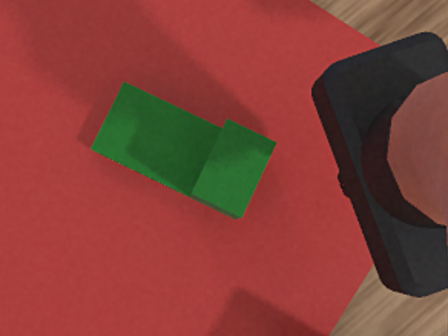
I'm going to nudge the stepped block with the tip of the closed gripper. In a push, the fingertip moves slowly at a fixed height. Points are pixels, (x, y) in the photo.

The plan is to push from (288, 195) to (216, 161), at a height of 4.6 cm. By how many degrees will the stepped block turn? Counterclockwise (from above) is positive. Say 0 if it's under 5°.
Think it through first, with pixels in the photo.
In the photo, it goes mostly left.
The center of mass is at (207, 161). Projected to the push's height, it's at (208, 157).
The push's line passes through the center of mass.
Pushing left, through the center of mass, slides it with almost no turn.
Answer: 0
